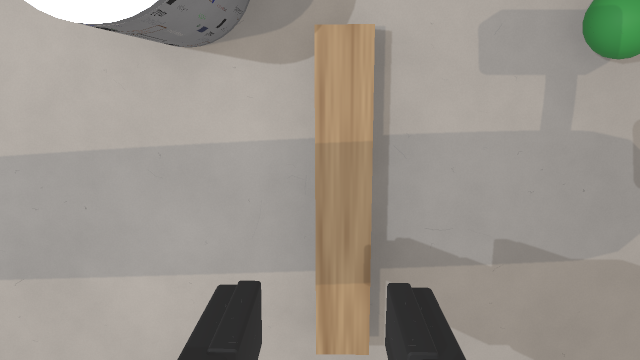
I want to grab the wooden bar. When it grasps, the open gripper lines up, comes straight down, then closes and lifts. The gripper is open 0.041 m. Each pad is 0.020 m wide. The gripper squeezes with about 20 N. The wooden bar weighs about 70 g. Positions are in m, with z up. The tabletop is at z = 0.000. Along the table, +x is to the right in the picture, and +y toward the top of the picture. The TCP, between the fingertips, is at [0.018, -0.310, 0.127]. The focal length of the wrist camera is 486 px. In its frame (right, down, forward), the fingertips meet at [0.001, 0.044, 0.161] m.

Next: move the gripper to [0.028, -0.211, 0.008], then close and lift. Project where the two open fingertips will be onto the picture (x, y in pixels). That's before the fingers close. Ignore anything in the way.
[306, 36] and [384, 36]

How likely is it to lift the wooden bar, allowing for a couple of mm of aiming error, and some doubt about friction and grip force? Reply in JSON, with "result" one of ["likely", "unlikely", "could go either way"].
{"result": "likely"}

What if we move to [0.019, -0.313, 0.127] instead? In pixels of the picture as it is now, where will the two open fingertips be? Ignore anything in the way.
[264, 320] and [388, 322]

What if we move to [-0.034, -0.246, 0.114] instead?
[107, 115] and [229, 116]
